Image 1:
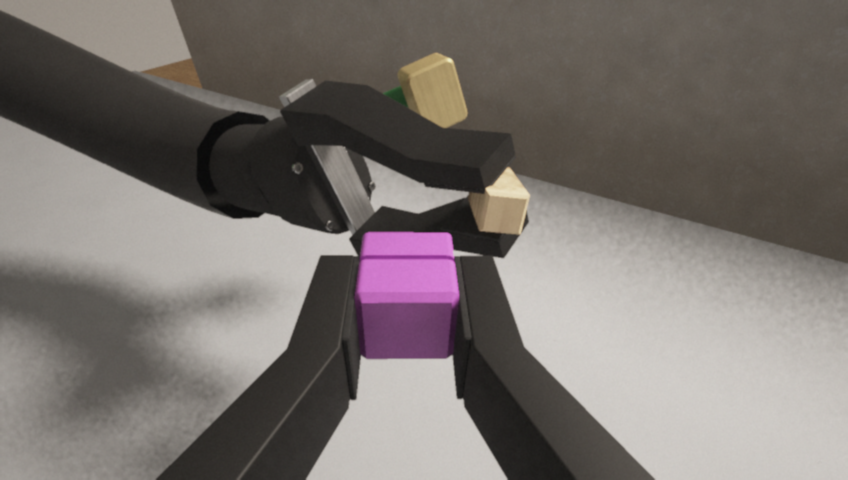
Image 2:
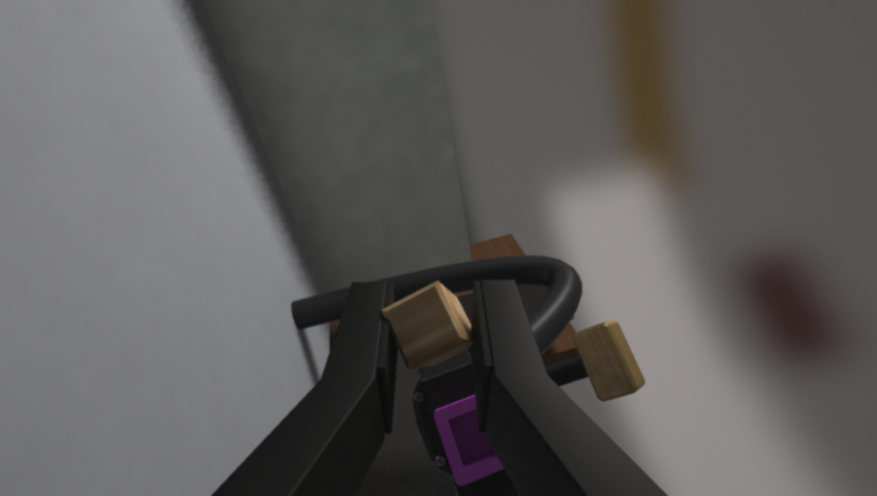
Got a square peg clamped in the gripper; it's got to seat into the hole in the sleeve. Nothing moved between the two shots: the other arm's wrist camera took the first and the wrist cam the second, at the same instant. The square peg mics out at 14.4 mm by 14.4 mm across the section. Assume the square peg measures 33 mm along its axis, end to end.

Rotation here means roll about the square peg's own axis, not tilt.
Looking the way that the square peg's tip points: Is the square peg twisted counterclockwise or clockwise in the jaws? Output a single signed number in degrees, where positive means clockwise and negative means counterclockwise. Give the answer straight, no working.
-25

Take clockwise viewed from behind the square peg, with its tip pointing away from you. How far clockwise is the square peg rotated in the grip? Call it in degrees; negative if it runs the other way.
-25

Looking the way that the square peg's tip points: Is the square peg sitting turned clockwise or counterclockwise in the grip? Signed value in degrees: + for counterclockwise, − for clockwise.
25
